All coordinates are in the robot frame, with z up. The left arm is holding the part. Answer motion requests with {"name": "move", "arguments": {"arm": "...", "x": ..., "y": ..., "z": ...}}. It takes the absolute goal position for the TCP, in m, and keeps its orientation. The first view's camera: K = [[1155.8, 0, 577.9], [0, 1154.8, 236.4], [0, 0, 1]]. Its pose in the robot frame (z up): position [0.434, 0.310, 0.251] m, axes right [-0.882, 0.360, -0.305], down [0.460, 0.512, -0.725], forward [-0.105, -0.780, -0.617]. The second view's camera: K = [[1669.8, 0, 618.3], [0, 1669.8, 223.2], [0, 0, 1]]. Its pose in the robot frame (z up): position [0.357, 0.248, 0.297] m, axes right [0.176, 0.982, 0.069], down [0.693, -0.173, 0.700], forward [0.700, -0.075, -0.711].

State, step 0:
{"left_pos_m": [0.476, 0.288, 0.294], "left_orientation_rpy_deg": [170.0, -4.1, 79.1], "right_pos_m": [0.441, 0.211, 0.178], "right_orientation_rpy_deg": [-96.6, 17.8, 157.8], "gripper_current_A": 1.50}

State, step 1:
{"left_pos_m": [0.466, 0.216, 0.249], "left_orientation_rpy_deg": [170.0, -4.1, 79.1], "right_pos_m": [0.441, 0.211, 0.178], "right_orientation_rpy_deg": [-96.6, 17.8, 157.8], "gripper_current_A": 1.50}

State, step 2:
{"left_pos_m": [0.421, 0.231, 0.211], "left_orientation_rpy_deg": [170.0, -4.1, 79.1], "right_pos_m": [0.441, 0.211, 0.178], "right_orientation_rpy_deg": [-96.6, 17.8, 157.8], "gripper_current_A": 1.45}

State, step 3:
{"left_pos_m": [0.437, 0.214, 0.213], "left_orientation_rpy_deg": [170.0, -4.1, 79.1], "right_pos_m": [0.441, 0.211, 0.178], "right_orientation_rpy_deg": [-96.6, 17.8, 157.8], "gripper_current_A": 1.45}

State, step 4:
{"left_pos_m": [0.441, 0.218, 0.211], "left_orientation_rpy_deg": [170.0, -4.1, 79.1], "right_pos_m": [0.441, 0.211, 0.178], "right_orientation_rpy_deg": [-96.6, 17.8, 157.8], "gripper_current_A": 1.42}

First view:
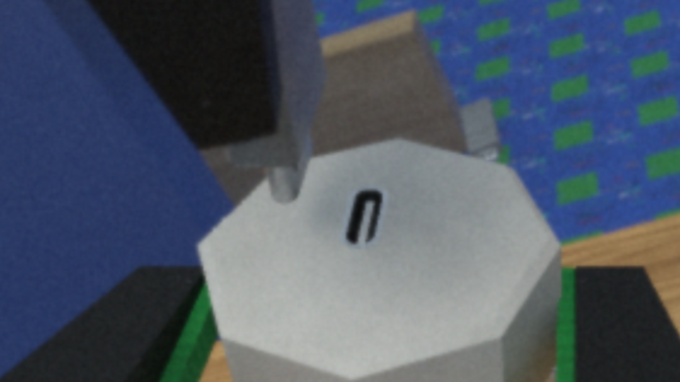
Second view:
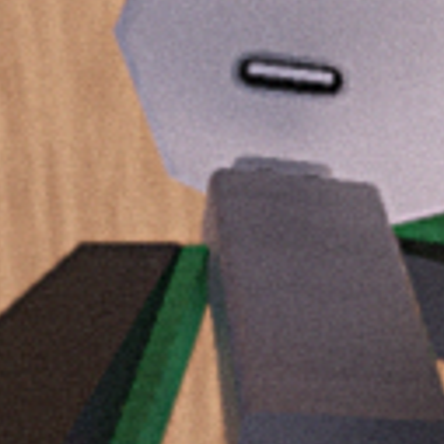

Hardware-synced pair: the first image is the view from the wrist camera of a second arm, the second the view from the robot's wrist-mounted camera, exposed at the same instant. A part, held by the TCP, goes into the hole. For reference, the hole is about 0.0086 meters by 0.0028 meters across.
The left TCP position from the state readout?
[0.441, 0.218, 0.211]
